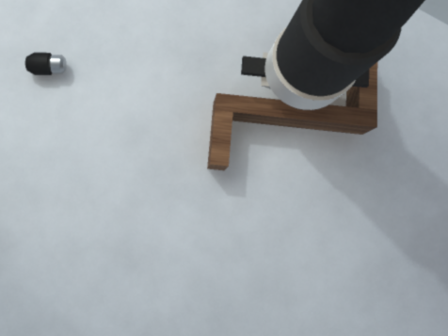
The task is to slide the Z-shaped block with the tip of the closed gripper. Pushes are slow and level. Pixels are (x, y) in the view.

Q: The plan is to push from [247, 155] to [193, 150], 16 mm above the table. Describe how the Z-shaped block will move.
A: It slides, and turns clockwise by about 10° (seen from above).
